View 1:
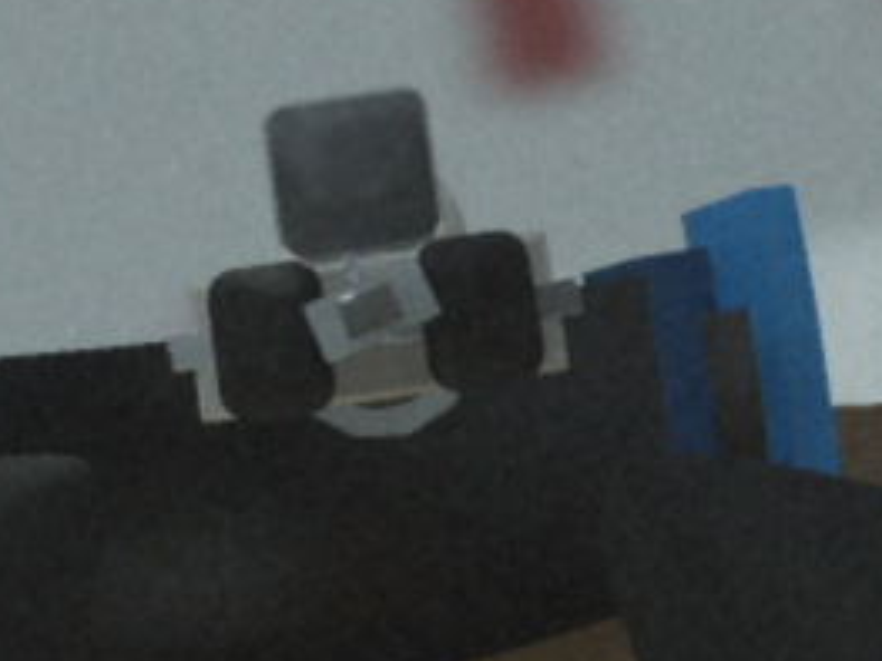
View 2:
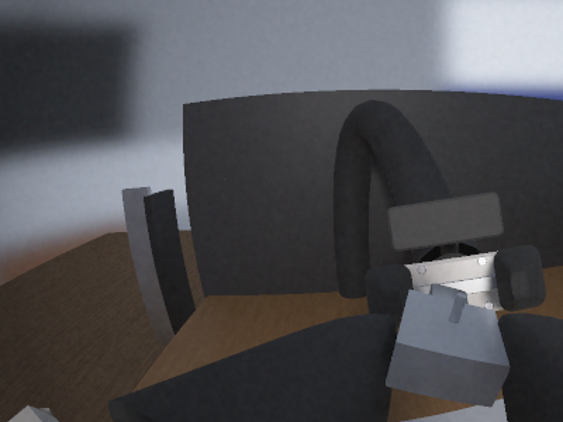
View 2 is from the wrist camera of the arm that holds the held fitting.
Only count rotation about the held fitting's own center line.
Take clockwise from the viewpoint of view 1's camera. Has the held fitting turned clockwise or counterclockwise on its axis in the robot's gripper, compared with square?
Counterclockwise
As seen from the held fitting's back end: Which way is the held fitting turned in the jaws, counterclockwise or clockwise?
Clockwise
